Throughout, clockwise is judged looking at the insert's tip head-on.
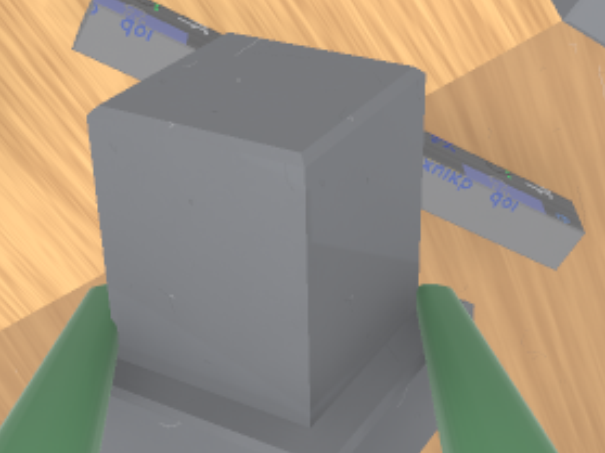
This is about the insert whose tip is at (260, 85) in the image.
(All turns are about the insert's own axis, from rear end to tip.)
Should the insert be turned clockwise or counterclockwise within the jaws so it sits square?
counterclockwise
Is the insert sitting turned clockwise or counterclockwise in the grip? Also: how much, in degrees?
32° clockwise
